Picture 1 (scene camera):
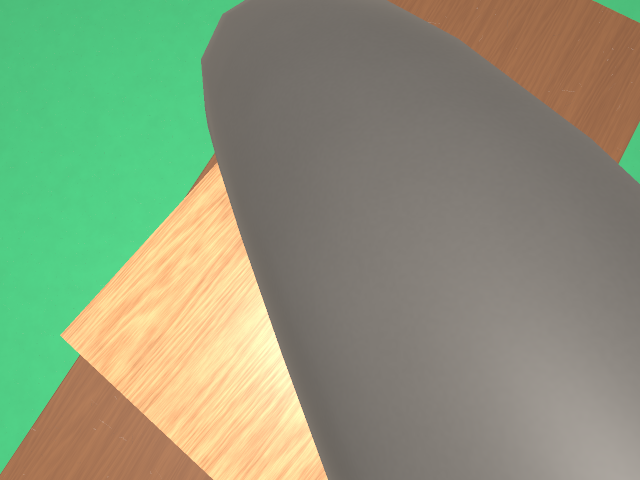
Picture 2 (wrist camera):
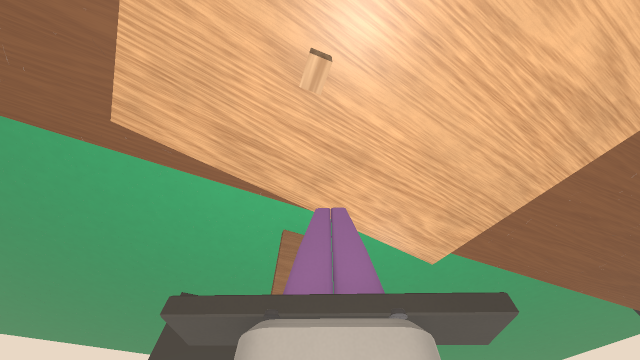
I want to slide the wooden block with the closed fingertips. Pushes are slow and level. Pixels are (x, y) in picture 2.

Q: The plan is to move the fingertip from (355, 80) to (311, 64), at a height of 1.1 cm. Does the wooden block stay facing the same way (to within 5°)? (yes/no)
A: no
